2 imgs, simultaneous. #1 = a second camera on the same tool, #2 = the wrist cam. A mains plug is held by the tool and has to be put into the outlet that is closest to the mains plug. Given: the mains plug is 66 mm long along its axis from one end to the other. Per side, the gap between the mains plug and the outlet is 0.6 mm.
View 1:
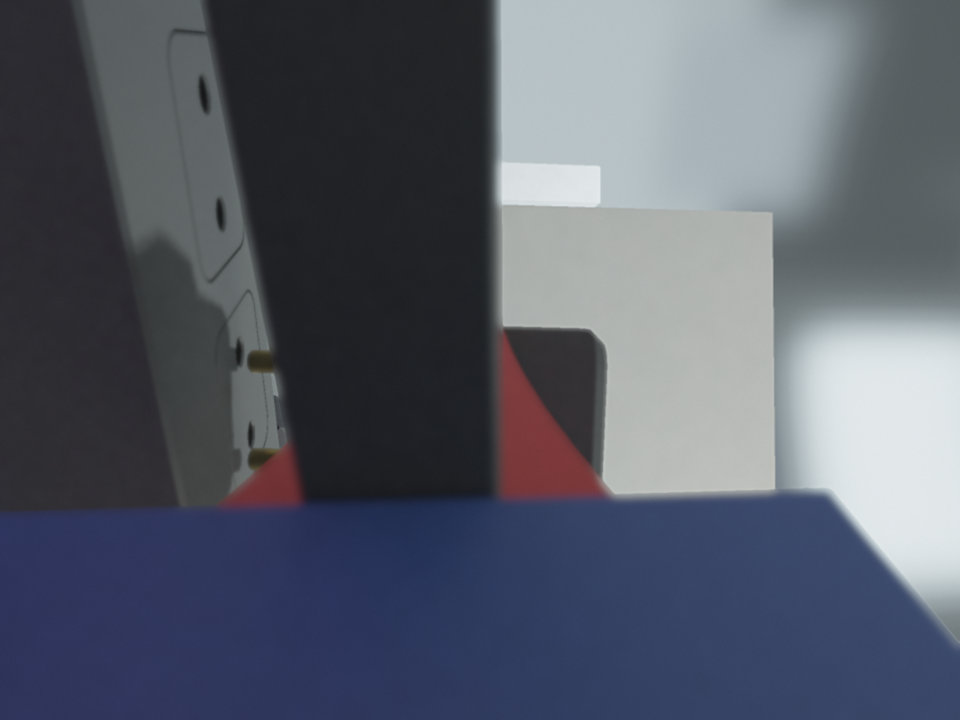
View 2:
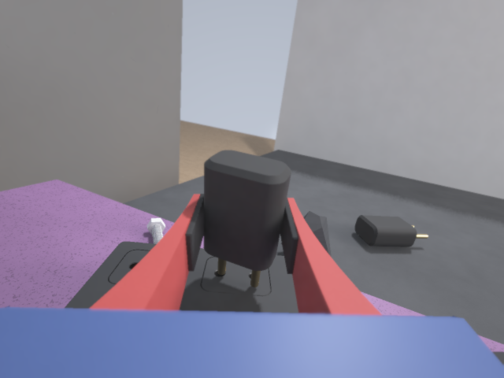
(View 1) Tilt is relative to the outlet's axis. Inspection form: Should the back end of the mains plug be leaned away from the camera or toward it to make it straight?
The back end should be leaned 7° away from the camera.

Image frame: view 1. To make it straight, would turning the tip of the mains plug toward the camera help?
Yes

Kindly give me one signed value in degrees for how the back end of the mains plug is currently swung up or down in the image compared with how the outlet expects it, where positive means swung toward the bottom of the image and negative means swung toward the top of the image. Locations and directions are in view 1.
+2°

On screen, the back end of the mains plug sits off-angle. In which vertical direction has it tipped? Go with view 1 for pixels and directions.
Down

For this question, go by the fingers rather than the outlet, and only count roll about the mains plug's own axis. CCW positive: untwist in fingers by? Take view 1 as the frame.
+22°

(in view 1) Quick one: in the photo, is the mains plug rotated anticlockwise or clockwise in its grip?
It's rotated clockwise in its grip.

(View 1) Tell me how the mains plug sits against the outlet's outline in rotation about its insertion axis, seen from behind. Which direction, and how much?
Clockwise, 22 degrees

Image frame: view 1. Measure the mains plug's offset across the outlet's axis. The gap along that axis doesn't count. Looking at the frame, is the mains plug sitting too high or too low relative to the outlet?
Too low

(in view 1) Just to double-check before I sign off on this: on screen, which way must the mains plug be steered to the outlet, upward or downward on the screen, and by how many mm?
Upward, 3 mm

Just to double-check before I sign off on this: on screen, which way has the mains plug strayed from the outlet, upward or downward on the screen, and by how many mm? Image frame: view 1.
Downward, 3 mm

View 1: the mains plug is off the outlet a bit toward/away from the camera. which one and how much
toward, 5 mm

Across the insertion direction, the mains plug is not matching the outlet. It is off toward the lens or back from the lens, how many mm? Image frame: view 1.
Toward the lens, 5 mm.
